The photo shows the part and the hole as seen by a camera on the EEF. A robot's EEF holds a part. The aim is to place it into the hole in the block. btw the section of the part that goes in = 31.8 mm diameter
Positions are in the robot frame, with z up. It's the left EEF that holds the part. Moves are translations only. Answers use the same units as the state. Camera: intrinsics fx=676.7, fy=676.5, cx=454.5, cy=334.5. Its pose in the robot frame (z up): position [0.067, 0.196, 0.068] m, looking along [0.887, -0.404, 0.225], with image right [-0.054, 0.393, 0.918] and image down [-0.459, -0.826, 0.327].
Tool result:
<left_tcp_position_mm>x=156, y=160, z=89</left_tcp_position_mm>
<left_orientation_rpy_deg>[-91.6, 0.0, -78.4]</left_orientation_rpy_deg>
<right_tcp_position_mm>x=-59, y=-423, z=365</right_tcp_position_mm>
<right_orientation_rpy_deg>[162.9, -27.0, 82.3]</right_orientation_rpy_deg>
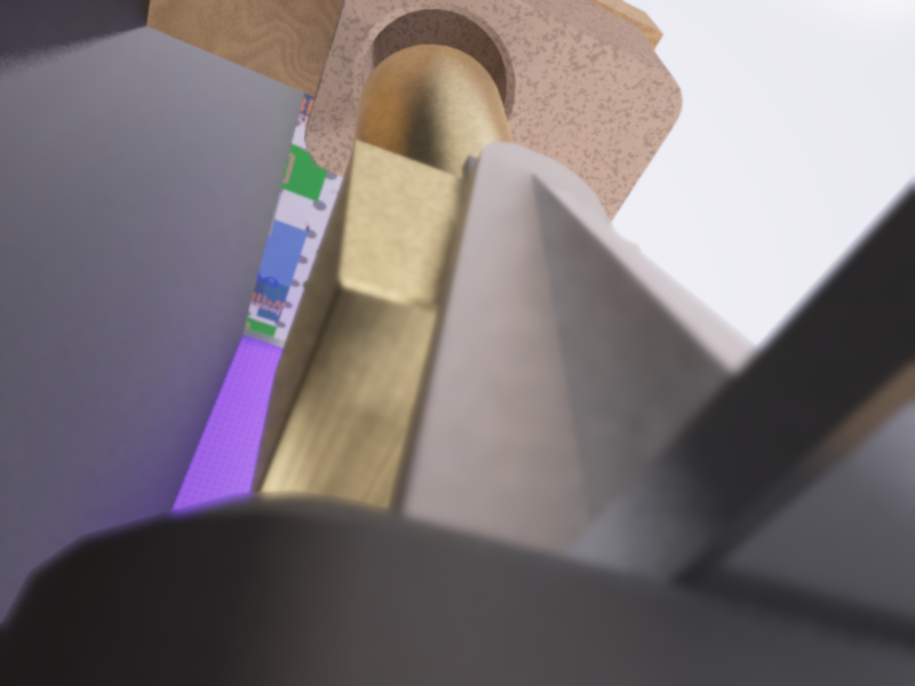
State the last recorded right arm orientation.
[162.9, -27.0, 82.3]
